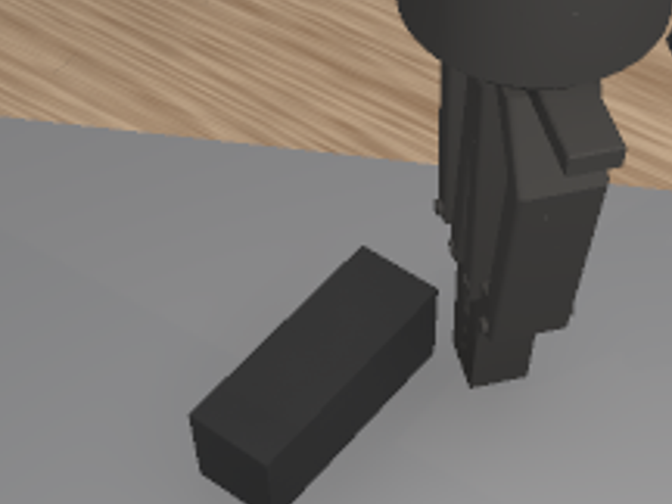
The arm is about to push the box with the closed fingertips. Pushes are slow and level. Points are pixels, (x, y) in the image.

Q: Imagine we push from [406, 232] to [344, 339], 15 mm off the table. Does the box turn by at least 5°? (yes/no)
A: no

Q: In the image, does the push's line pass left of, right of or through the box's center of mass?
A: Through it

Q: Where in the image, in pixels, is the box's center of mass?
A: [318, 381]

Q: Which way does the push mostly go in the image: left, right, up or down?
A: down
